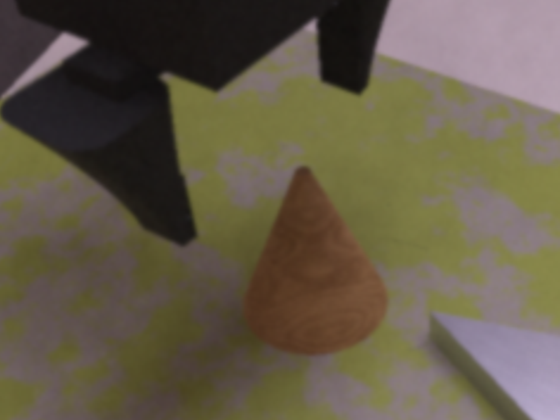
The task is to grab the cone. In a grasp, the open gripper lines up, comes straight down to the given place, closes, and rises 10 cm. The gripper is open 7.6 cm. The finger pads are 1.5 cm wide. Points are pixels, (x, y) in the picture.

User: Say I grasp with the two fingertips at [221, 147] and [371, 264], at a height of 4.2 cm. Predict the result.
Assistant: It's held firmly, and lifts cleanly.
